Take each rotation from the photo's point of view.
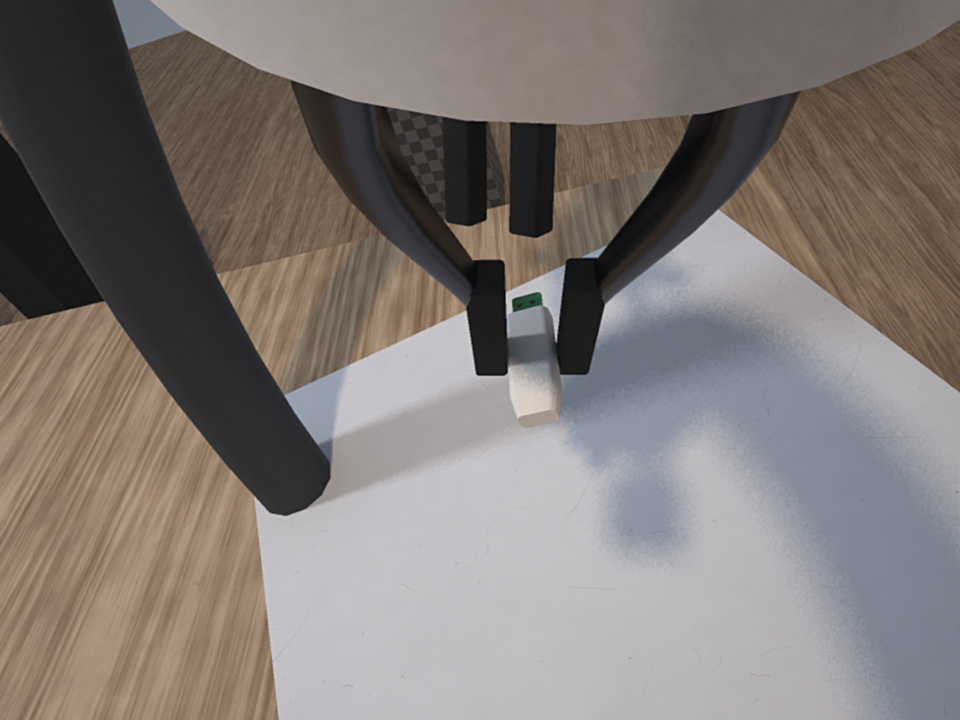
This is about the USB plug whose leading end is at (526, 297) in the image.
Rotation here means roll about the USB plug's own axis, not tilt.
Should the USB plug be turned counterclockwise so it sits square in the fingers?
no
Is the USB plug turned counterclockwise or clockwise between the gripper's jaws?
counterclockwise
